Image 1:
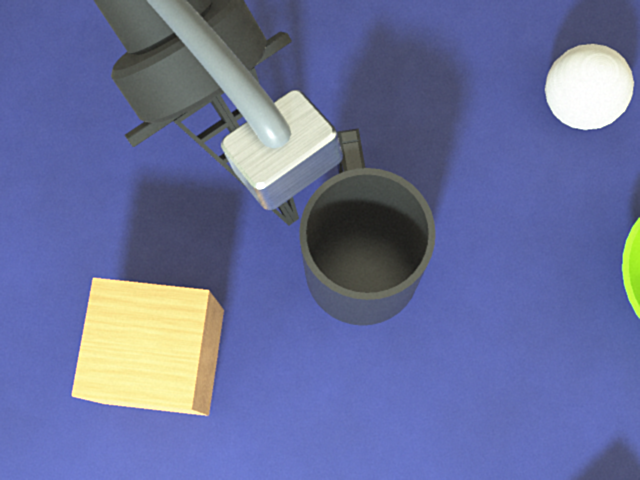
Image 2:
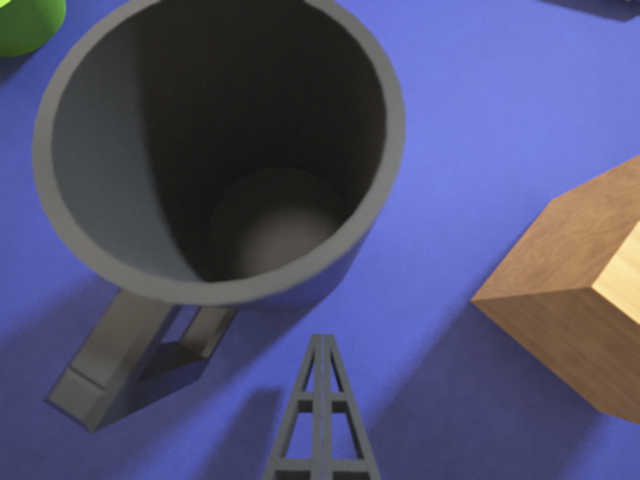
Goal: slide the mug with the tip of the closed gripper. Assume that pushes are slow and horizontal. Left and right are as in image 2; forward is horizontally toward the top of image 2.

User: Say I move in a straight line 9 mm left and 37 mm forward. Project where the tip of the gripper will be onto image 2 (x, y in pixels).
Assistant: (298, 237)

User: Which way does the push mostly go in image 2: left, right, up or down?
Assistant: up

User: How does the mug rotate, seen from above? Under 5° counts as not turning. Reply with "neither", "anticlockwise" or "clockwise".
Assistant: anticlockwise
